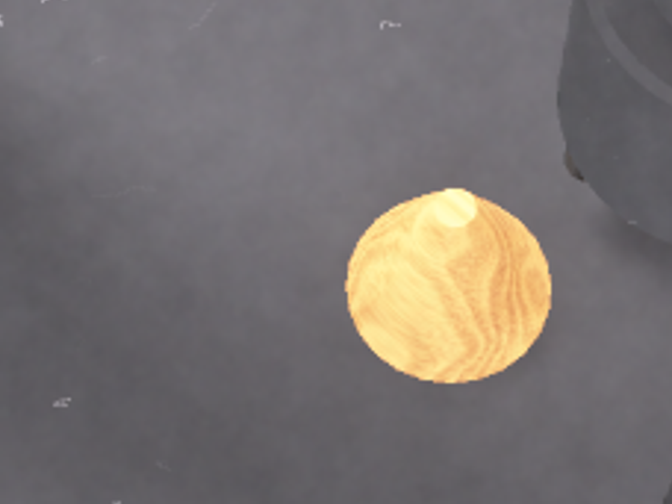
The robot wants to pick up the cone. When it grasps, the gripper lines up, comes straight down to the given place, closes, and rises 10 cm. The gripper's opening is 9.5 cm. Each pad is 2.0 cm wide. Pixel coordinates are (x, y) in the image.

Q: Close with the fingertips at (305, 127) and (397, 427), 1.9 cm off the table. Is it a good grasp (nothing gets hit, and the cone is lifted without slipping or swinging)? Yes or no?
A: No
